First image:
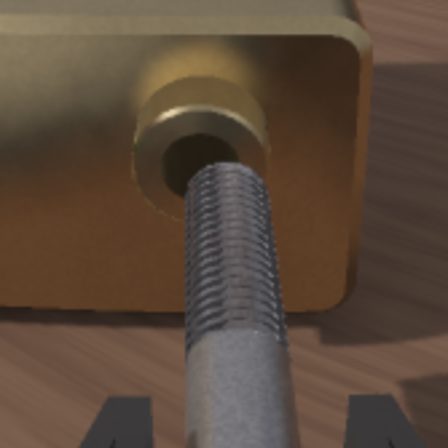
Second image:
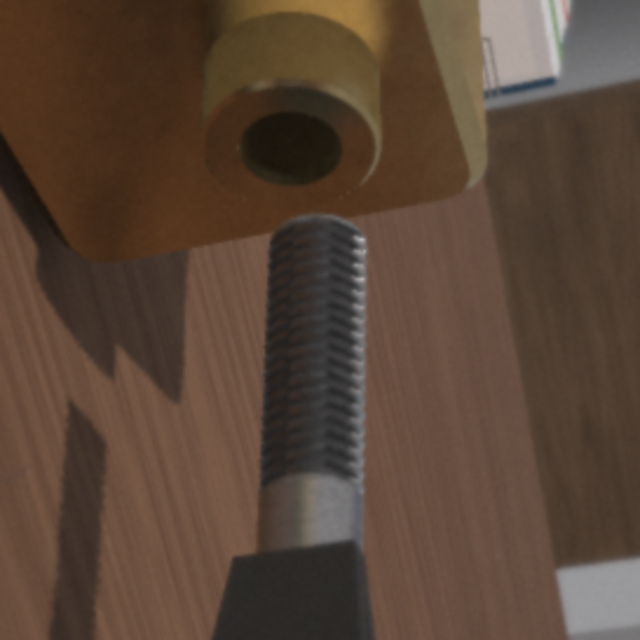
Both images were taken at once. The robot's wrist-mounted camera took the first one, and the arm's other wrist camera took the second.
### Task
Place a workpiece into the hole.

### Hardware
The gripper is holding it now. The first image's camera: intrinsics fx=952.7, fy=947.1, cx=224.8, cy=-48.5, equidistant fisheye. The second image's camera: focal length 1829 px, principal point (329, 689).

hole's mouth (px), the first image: (200, 168)
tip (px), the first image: (226, 195)
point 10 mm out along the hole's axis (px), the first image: (198, 221)
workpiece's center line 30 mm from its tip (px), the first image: (242, 429)
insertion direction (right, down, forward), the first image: [0.00, -0.30, 0.96]
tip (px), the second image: (318, 244)
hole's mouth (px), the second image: (290, 149)
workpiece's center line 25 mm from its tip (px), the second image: (310, 519)
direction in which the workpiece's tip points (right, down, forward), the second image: [0.02, -0.91, 0.42]
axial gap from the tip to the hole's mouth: 0.78 cm
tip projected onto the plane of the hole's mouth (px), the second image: (318, 168)
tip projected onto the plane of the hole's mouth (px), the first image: (226, 155)

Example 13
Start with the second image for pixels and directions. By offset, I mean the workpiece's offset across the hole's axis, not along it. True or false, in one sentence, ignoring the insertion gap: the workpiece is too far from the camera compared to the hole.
True, it is too far from the camera.

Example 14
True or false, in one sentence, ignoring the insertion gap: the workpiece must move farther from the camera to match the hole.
False, it must not move farther from the camera.

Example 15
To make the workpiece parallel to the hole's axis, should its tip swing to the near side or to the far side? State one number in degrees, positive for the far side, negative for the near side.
2

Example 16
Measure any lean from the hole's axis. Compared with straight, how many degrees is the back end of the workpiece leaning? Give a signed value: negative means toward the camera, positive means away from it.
+2°

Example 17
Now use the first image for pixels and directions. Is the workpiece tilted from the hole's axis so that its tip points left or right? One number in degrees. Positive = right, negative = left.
-2

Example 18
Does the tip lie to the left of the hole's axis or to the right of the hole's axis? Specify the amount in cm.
right, 0.26 cm

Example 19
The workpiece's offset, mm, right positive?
2.6 mm
